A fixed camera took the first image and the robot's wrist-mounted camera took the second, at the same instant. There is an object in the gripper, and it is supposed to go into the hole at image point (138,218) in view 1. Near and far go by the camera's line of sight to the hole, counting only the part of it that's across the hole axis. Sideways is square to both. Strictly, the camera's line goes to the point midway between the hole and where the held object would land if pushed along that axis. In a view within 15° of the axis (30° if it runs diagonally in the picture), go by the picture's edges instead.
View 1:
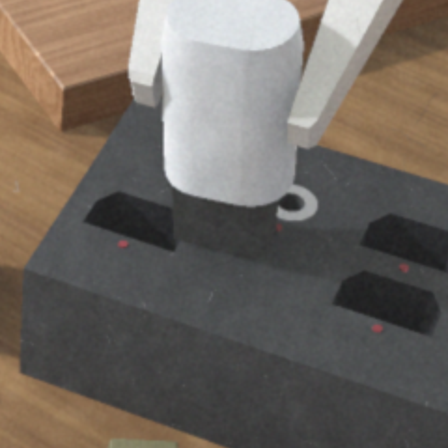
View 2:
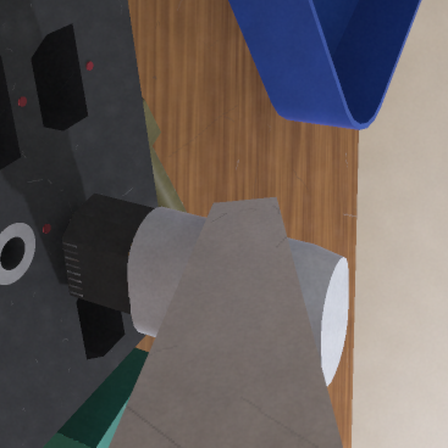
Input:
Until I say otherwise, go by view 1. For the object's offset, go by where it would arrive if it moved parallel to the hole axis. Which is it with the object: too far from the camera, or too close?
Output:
Too close to the camera, 2 mm.
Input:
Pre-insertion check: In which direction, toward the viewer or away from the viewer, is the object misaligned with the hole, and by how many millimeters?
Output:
Toward the viewer, 2 mm
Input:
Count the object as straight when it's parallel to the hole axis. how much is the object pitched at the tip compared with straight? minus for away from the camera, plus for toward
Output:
-4°
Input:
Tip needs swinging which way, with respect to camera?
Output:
Toward the camera.
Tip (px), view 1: [228, 230]
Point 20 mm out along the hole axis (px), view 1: [146, 151]
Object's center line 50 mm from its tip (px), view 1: [231, 55]
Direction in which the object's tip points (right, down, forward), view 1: [0.11, 0.59, 0.80]
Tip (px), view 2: [82, 249]
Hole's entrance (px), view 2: [100, 312]
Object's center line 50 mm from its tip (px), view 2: [290, 308]
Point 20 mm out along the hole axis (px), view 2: [169, 335]
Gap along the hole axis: 2 mm
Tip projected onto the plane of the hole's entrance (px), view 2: [76, 247]
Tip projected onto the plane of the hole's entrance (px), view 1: [227, 235]
